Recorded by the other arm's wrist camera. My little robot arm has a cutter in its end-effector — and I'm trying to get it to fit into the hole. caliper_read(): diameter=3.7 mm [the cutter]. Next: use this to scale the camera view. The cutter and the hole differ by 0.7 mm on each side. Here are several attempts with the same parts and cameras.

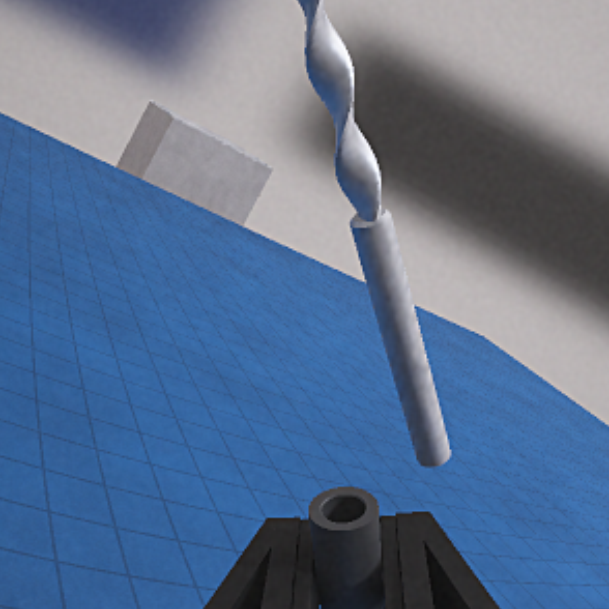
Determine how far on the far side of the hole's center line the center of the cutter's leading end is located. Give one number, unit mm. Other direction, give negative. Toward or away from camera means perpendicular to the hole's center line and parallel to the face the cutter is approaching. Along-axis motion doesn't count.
-2.5
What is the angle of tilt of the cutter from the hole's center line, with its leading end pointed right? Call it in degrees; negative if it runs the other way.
12
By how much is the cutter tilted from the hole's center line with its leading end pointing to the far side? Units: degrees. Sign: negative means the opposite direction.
6
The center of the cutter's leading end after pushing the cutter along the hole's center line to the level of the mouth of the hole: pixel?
(434, 517)
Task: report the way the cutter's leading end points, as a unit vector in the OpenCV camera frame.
[0.23, 0.88, 0.42]

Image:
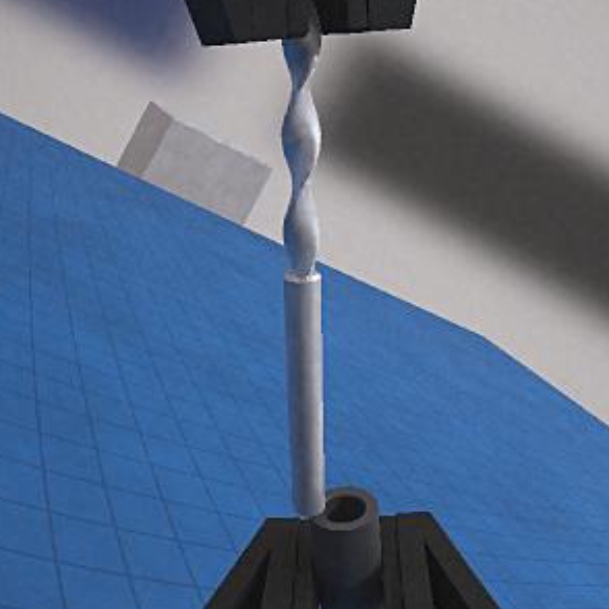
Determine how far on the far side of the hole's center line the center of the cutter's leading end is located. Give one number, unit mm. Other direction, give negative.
-0.7
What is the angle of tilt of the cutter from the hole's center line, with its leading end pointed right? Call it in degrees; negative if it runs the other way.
-4
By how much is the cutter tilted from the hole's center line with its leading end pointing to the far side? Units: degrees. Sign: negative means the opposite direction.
-1
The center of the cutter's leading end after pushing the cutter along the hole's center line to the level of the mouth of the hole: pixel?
(309, 514)
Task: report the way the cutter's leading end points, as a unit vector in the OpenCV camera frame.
[-0.02, 0.95, 0.30]

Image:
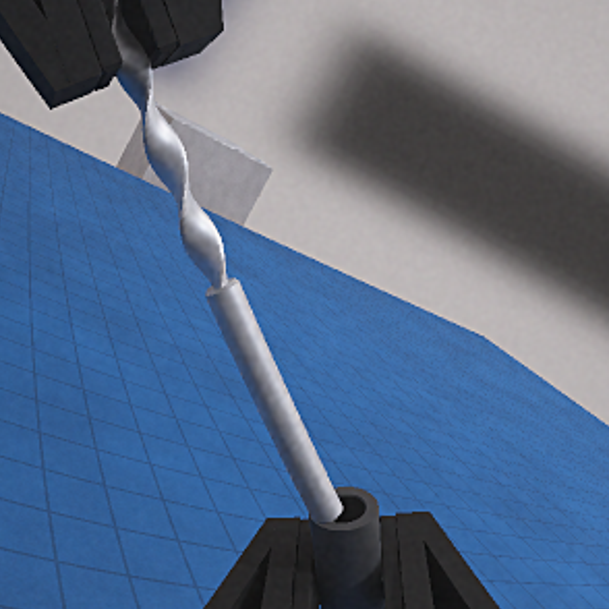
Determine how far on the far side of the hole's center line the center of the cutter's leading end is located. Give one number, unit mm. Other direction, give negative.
-3.1
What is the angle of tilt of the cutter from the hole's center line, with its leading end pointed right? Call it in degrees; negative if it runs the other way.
18
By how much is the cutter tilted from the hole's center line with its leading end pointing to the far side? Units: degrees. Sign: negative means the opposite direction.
-7
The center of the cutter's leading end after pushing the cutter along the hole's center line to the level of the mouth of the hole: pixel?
(329, 526)
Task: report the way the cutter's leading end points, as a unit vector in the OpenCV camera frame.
[0.35, 0.91, 0.23]

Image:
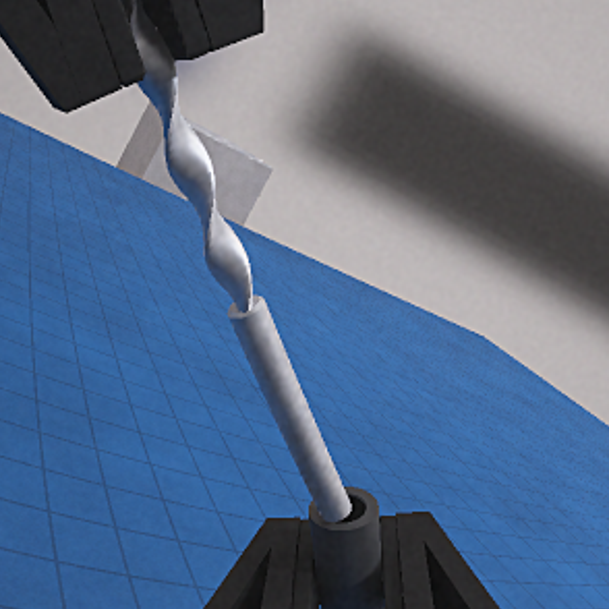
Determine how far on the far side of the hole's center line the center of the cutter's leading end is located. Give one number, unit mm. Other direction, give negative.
-1.7
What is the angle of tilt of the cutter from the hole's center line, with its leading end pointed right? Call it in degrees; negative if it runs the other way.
14
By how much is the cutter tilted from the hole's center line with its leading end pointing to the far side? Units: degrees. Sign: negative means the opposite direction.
7
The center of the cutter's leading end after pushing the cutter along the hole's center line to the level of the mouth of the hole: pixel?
(337, 517)
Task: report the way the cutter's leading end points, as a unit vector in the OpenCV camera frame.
[0.26, 0.86, 0.44]

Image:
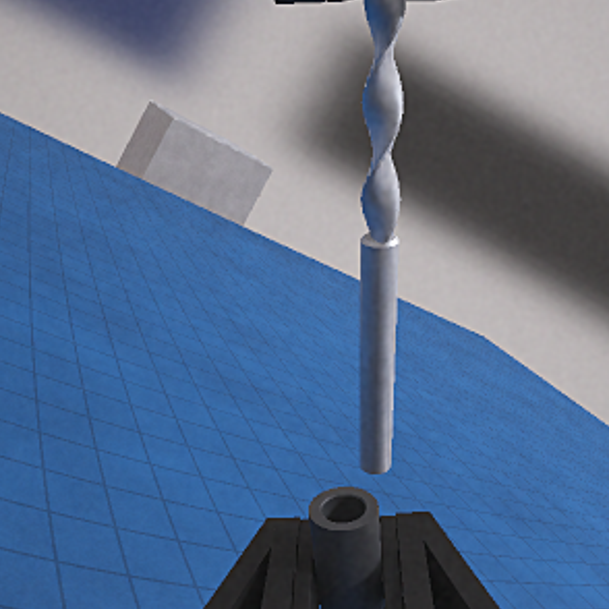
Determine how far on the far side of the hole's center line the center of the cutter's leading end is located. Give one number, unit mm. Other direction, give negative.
2.0
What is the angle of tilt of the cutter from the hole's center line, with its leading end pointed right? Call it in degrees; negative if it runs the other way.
-3
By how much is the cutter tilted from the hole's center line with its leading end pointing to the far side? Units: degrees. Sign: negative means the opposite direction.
6
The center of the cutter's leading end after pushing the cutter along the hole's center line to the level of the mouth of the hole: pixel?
(376, 495)
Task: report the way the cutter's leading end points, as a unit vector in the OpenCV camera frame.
[-0.02, 0.91, 0.41]
